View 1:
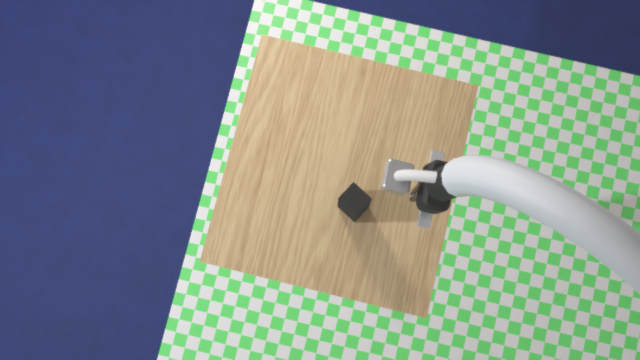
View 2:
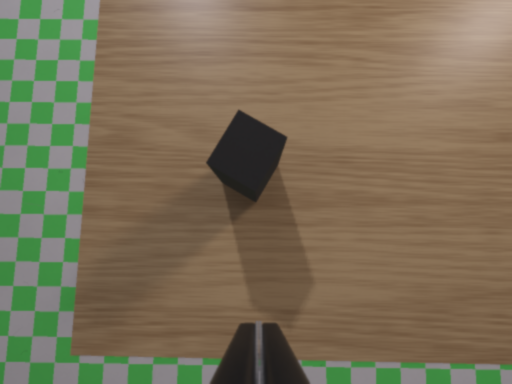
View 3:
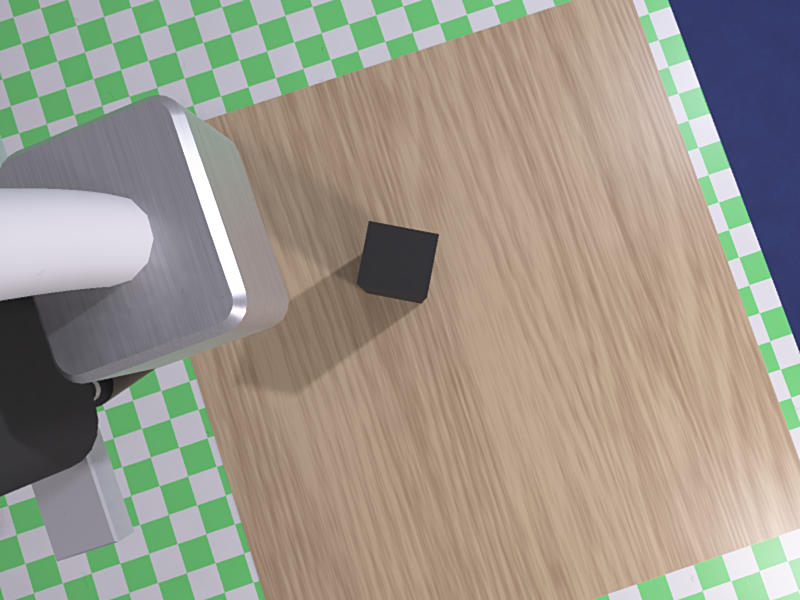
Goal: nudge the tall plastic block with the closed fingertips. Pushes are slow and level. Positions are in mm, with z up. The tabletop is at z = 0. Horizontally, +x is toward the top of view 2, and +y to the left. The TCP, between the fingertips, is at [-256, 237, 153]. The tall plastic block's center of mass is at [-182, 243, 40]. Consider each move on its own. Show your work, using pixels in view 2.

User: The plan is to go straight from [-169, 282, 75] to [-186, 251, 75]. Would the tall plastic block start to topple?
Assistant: Center of mass: [248, 164]
Path: [182, 130] to [233, 159]
The push is 75 mm up, and the edge of the base is 17 mm past the center of mass.
Tipping takes table friction over about 0.2, and most tables have more.
Answer: Yes.

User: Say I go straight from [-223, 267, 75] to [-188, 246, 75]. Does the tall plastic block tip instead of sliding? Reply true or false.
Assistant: Center of mass: [248, 164]
Path: [204, 222] to [241, 161]
The push is 75 mm up, and the edge of the base is 18 mm past the center of mass.
Tipping takes table friction over about 0.2, and most tables have more.
Answer: true
